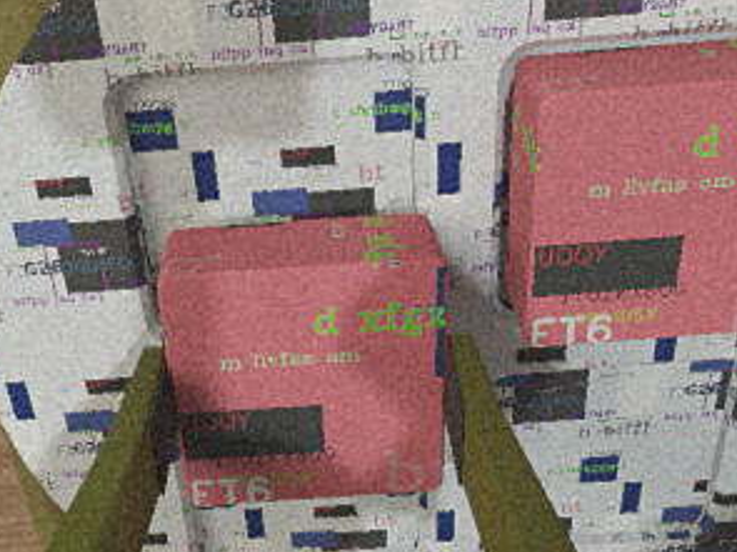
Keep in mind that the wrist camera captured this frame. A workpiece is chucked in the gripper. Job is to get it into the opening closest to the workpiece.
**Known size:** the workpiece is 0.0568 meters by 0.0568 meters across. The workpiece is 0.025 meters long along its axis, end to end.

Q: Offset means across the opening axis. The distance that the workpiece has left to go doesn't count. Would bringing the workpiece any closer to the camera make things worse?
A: No
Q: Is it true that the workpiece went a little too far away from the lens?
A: Yes
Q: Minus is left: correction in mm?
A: -6.2 mm
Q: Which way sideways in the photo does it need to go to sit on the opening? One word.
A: left
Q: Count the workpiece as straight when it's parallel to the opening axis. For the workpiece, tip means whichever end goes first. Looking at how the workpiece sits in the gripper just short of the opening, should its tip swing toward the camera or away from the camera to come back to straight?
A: Its tip should swing 4° toward the camera.
